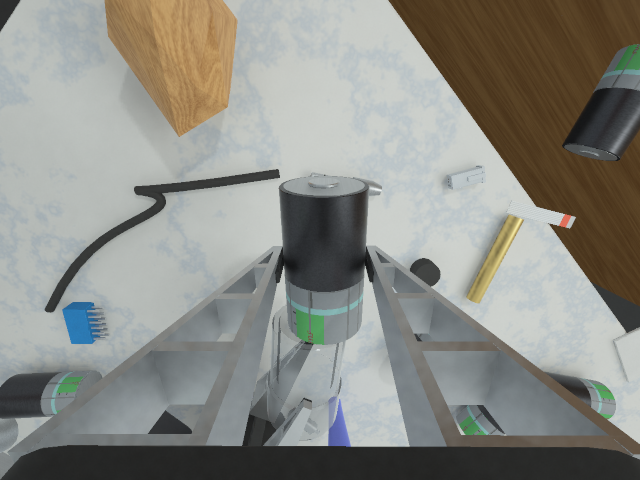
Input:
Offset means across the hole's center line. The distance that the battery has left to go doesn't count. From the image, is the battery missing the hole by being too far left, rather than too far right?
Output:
No
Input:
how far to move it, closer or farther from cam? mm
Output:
farther, 19 mm
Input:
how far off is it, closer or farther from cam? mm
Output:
closer, 19 mm
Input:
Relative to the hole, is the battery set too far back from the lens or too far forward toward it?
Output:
Too far forward toward the lens, 19 mm.
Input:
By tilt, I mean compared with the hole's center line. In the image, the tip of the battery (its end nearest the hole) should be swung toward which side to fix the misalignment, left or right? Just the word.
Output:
left
